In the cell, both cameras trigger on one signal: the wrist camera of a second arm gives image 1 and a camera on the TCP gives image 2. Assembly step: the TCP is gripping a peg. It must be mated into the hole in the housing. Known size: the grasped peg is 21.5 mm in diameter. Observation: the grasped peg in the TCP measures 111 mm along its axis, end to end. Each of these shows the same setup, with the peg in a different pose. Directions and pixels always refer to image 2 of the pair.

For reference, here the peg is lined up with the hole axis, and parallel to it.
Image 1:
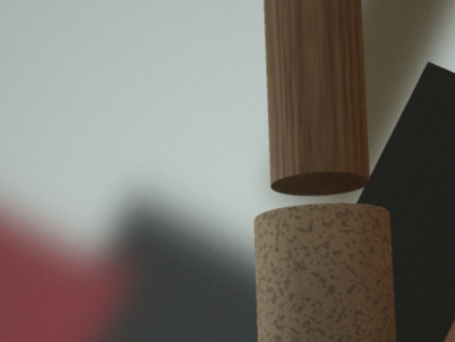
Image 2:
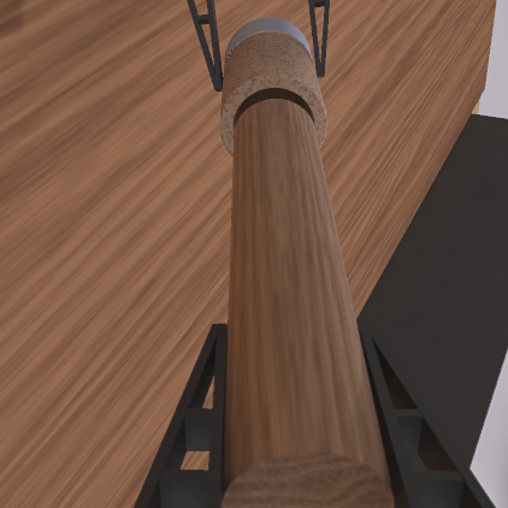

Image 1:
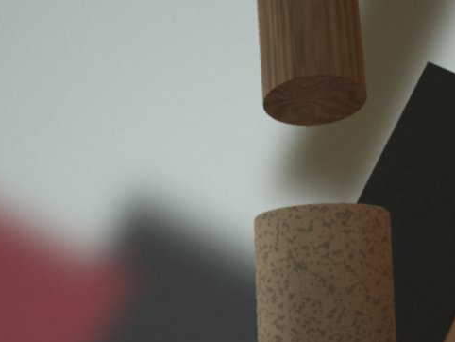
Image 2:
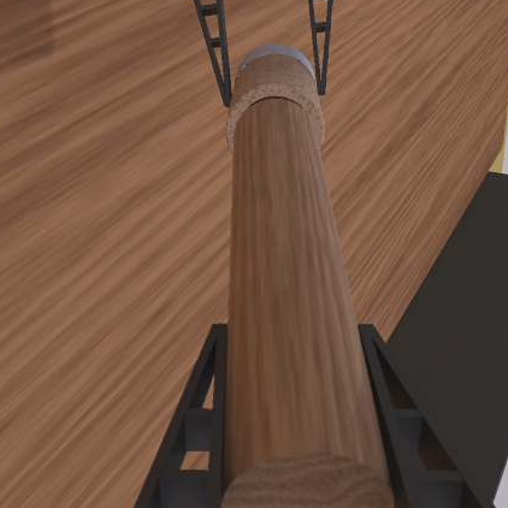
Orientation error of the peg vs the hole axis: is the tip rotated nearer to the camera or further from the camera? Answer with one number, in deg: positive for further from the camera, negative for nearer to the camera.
-5
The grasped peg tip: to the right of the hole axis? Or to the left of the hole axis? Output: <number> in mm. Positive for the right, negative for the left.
-0.1
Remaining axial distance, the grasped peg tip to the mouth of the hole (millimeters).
22.7 mm

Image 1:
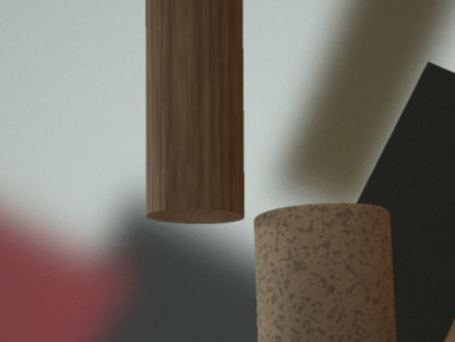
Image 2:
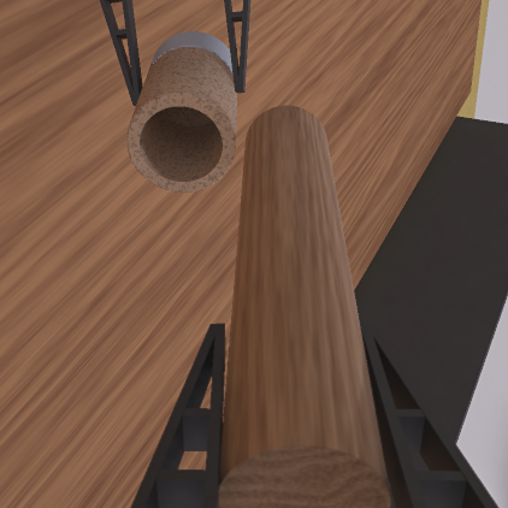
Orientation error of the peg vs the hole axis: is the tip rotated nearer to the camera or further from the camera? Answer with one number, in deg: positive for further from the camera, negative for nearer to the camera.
1
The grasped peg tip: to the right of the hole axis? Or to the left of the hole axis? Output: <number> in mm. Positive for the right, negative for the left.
27.7
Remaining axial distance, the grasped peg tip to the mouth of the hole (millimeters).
1.5 mm

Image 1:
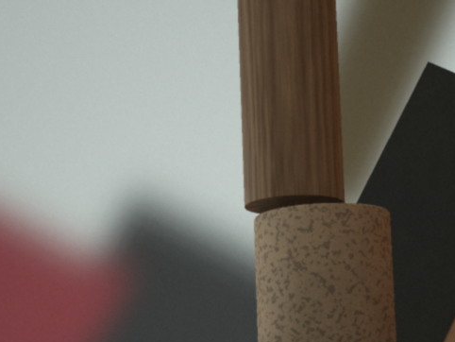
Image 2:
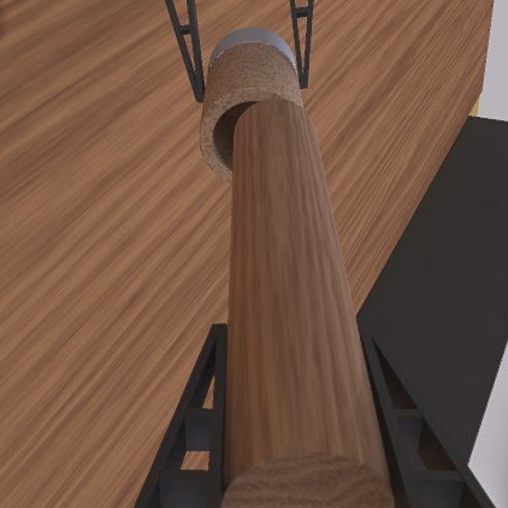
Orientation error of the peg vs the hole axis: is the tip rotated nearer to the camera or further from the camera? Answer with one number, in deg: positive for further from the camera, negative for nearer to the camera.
0
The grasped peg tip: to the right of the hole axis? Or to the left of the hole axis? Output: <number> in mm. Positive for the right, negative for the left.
5.6
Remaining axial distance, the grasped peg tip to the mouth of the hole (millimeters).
2.3 mm

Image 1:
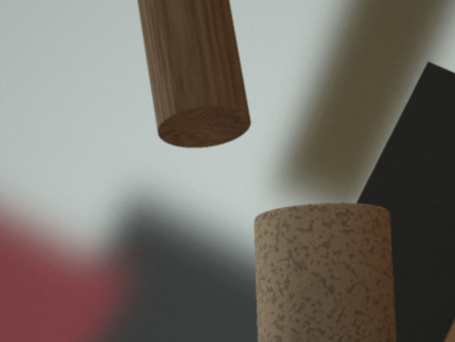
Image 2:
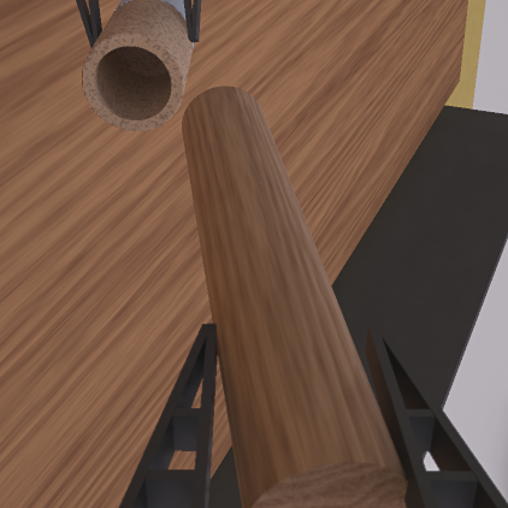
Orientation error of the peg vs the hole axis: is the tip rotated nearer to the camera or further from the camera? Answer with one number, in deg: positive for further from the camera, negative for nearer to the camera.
-1
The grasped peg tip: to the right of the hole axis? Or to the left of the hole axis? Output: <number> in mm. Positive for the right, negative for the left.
26.1
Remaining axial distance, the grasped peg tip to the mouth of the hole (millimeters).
22.7 mm

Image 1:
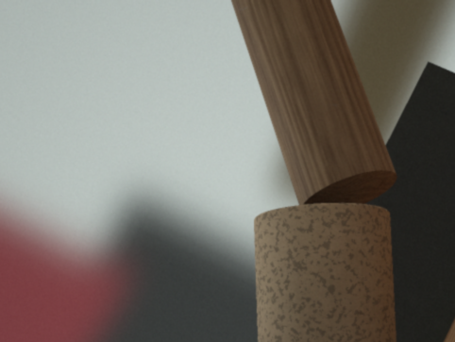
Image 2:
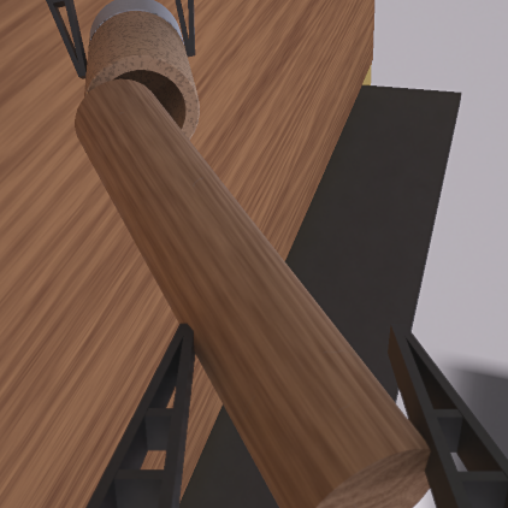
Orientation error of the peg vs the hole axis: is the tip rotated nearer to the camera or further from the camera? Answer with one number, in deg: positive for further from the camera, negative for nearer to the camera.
-5
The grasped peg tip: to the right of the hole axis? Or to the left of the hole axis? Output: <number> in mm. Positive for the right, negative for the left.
-6.1
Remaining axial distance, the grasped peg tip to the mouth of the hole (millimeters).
4.3 mm
